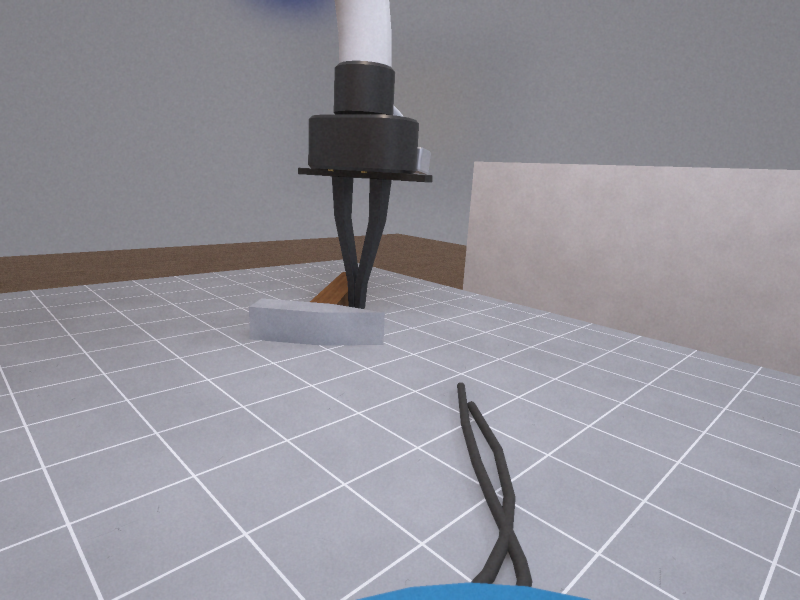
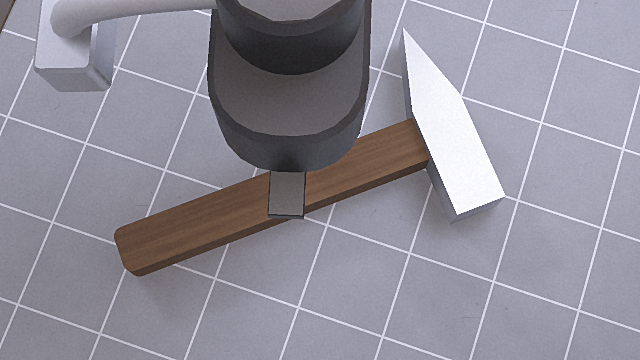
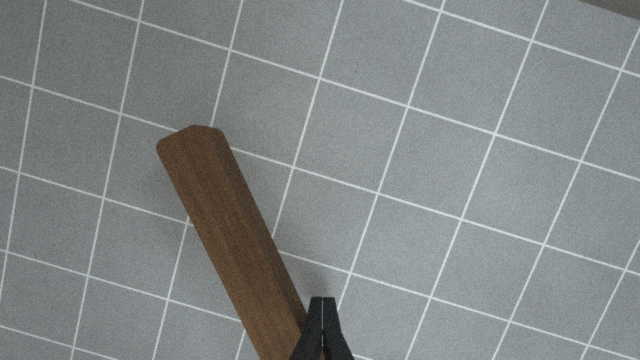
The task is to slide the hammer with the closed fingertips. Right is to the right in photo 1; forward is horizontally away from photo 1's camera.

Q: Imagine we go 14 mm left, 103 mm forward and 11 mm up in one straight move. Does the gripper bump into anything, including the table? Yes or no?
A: Yes
